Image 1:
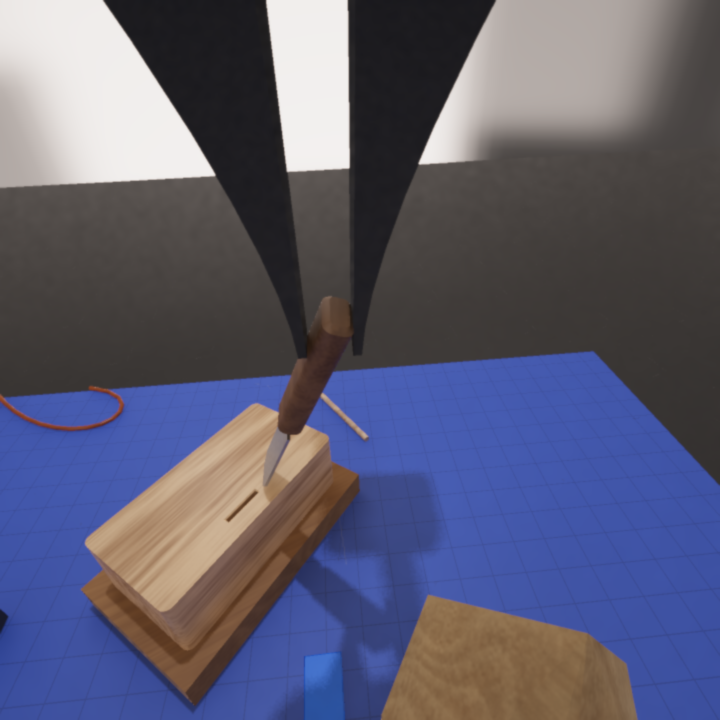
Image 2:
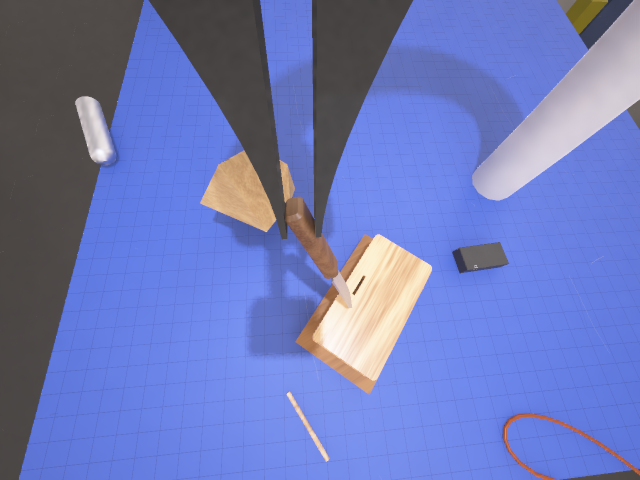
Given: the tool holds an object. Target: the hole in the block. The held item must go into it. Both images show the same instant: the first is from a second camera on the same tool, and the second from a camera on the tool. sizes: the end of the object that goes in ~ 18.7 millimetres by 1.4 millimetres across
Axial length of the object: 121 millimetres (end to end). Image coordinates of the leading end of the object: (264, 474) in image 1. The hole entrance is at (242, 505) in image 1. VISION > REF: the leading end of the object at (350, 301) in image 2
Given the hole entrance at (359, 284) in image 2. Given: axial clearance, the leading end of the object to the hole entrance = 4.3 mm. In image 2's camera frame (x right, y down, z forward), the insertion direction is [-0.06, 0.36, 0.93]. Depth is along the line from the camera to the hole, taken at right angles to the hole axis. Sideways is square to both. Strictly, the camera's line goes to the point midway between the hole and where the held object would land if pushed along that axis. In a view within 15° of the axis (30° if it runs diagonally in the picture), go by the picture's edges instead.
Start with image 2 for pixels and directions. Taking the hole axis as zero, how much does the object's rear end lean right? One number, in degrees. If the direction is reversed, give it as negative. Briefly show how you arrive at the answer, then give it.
Lower end at (350, 301)
50 mm back along its center line: (333, 273)
If it were straight, that would be at (363, 289)
The difference has a component of 28.0 px left
At about 1.47 px/mm, that's 28.0 / 1.47 = 19.0 mm
Its rear end leans asin(19.0 / 50) = 22° that way, so its lower end points right
Final answer: -22

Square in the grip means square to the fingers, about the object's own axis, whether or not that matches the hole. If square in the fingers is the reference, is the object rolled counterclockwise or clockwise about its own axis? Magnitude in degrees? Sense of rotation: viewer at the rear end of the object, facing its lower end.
clockwise, 1 degree

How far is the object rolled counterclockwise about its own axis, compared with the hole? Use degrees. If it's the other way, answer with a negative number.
+39

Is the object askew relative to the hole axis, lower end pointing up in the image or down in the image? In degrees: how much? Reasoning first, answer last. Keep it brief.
Lower end at (350, 301)
50 mm back along its center line: (333, 273)
If it were straight, that would be at (363, 289)
The difference has a component of 18.0 px up in the image
At about 1.47 px/mm, that's 18.0 / 1.47 = 12.2 mm
Its rear end leans asin(12.2 / 50) = 14° that way, so its lower end points down in the image
Final answer: down, 14 degrees

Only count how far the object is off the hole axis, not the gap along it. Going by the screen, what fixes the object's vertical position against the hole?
Bring it higher

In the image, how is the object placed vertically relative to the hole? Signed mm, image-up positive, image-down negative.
-14.5 mm
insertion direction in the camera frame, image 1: [0.04, 0.81, 0.58]
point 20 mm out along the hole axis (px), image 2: (364, 279)
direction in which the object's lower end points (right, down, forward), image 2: [0.33, 0.56, 0.76]
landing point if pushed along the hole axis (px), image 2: (350, 301)
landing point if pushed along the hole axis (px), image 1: (265, 480)

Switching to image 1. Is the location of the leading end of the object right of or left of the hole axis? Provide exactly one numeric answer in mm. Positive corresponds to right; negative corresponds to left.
+13.6

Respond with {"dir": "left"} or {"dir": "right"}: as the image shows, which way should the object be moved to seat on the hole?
{"dir": "left"}
